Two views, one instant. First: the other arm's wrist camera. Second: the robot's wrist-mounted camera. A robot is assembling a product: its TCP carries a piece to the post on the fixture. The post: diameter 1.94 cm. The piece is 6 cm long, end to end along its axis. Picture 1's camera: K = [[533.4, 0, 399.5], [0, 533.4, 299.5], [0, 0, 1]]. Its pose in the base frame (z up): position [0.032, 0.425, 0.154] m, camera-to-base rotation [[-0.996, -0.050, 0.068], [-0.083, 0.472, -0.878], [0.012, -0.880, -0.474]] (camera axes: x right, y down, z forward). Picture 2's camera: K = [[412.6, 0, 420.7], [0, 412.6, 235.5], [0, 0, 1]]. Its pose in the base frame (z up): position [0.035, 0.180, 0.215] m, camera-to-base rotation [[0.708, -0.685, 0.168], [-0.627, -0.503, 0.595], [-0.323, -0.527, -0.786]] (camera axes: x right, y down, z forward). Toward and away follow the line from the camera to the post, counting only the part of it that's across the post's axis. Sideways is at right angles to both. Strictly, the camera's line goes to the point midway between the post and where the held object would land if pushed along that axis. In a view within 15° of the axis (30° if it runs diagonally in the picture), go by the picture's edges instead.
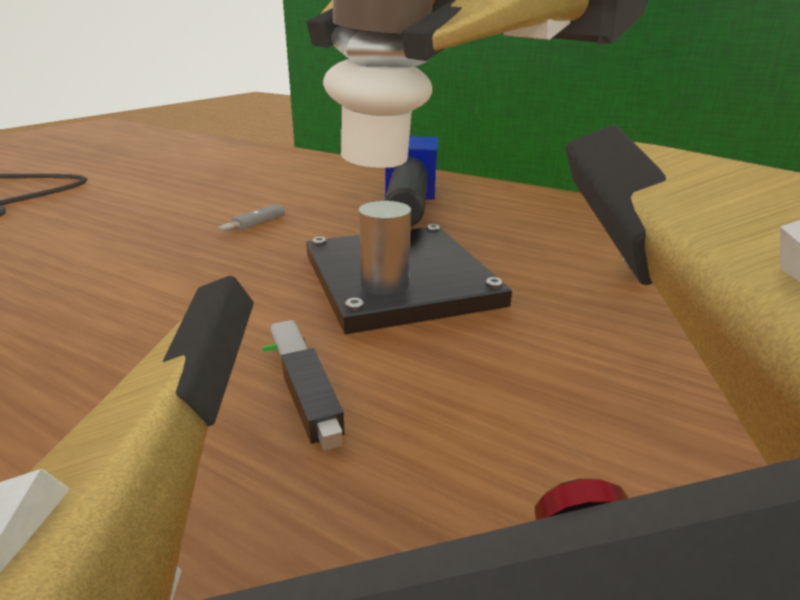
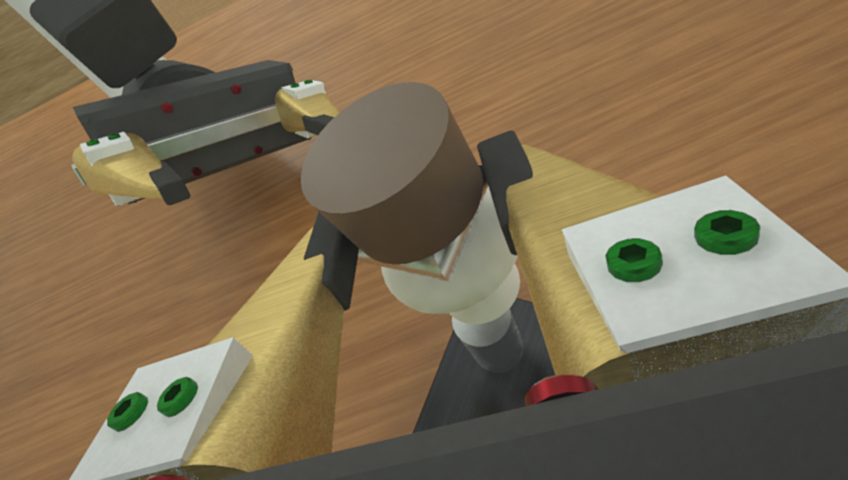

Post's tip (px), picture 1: [384, 209]
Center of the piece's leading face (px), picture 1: [374, 156]
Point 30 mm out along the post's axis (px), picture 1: [384, 126]
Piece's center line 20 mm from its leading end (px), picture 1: [377, 98]
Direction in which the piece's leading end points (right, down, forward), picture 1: [-0.08, 0.83, 0.55]
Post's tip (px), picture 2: [480, 317]
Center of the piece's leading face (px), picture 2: [479, 285]
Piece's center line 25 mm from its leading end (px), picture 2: [445, 241]
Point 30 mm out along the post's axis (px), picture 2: [457, 275]
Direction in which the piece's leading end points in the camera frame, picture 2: [0.43, 0.51, 0.74]
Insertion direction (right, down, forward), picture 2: [0.32, 0.53, 0.79]
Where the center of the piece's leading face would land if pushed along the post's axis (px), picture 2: [491, 310]
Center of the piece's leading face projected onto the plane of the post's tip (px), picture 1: [374, 207]

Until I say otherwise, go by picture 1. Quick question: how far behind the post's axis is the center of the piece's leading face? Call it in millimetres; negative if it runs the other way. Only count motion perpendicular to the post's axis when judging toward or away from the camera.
1.7

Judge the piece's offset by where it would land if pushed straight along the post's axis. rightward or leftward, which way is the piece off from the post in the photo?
leftward

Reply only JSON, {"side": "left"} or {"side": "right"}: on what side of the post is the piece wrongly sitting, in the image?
{"side": "left"}

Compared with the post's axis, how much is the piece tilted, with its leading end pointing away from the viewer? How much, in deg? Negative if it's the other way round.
6

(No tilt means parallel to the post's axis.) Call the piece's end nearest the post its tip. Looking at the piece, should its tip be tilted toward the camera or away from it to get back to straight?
toward
